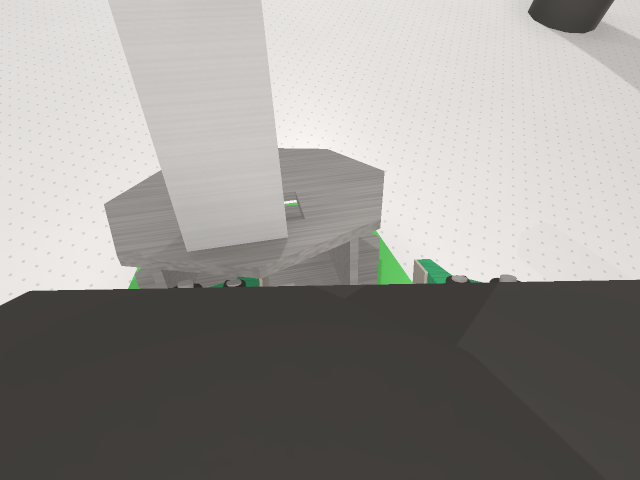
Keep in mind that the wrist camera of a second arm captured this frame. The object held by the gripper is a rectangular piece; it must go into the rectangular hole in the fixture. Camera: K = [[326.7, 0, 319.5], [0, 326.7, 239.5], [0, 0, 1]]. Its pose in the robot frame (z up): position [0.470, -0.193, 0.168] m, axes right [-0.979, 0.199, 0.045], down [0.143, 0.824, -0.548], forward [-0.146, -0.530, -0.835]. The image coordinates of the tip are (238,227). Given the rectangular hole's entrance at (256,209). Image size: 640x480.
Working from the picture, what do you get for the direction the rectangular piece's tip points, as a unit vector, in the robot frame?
[0.00, 0.42, -0.91]

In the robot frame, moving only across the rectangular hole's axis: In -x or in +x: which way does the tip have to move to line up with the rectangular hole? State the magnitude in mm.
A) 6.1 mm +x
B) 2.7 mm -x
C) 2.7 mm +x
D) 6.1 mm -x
D

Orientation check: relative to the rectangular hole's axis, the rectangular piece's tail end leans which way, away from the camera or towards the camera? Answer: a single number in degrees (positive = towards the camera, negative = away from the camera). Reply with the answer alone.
0.0

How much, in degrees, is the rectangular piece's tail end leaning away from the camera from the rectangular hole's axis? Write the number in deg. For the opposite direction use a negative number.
0.0

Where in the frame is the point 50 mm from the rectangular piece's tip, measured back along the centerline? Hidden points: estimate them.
(203,54)

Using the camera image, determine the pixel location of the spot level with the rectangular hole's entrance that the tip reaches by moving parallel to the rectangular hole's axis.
(239,229)

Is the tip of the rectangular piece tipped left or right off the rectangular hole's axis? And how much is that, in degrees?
0.0°

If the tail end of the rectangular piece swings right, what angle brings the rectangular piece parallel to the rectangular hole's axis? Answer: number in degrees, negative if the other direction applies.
0.0

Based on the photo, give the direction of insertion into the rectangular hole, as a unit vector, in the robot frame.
[0.00, 0.42, -0.91]

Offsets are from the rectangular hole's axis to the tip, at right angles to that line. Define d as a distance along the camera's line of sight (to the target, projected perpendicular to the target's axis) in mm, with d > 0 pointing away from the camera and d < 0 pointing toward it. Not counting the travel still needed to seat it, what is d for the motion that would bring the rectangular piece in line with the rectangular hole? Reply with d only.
13.2

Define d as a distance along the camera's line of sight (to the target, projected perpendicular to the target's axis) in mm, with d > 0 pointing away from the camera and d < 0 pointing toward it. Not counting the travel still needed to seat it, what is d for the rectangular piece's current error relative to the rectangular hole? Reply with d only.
-13.2

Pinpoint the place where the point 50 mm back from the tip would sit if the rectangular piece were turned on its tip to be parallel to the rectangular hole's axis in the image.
(203,54)

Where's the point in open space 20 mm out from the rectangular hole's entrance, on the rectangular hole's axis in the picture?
(247,156)
